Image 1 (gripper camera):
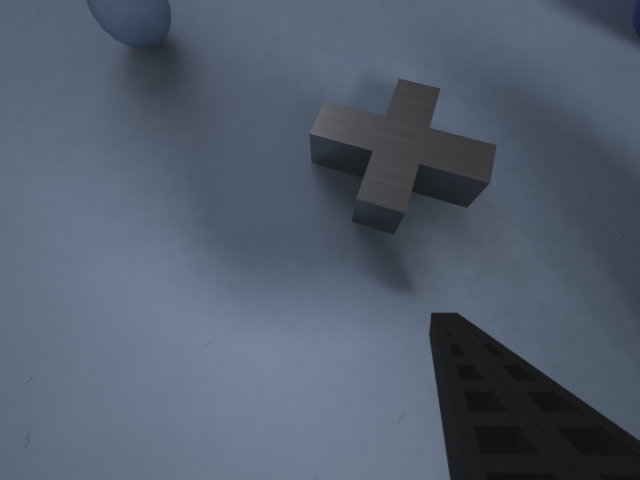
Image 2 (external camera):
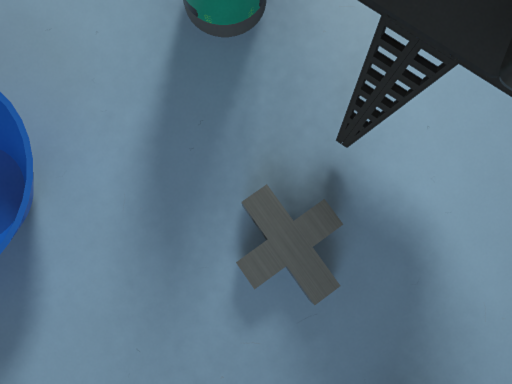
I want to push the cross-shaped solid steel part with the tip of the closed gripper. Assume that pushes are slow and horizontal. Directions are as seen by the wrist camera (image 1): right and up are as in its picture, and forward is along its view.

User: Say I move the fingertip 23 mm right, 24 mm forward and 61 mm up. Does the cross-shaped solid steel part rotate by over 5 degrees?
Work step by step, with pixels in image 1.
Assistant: The push goes from [443, 323] to [472, 166].
In image 1, it goes mostly up.
The center of mass is at [396, 154]. Projected to the push's height, it's at [398, 147].
The push's line passes right of the center of mass.
Pushing up, right of the center of mass, turns it counterclockwise.
Answer: Yes
